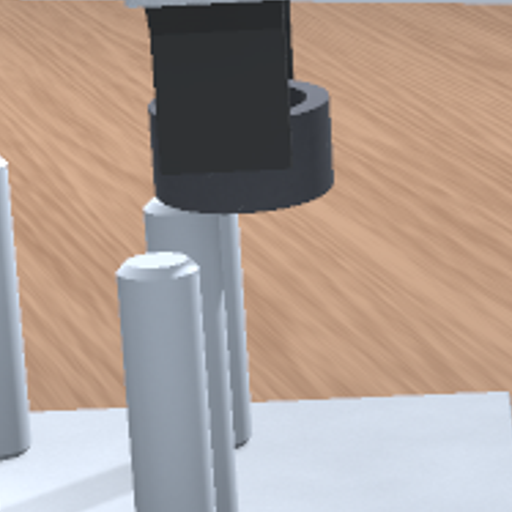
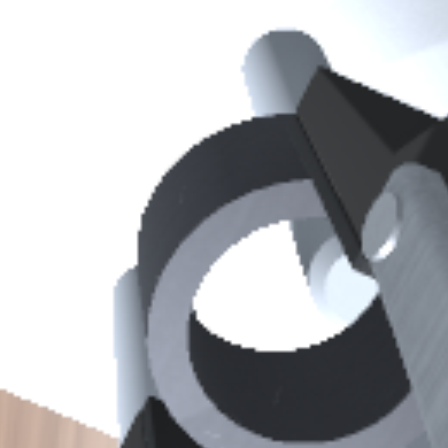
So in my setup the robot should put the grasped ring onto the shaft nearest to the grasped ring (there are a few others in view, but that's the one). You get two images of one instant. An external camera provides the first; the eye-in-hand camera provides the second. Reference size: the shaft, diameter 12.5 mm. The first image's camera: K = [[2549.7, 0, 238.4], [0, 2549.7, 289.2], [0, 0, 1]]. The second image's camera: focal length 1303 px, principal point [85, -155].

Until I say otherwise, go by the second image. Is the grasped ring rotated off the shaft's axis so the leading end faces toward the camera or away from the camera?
Away
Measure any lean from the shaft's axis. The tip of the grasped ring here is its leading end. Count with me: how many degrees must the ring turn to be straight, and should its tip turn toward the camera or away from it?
2.6 degrees, toward the camera.
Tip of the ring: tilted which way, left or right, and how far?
2.2° to the left
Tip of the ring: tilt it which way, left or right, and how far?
2.2° to the right
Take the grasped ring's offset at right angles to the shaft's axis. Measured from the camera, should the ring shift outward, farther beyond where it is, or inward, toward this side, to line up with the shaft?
Outward
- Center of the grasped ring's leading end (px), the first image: [244, 188]
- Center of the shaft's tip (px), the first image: [180, 197]
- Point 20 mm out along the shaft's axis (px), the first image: [171, 79]
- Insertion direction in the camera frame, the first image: [0.06, 0.96, 0.25]
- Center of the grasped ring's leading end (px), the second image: [280, 250]
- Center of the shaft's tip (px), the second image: [370, 286]
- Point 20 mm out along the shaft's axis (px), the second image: [420, 415]
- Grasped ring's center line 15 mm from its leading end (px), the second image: [310, 332]
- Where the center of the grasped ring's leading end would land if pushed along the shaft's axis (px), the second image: [279, 245]
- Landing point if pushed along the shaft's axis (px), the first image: [244, 194]
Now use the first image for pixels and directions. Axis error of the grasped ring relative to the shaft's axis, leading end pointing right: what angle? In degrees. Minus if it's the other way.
0.0
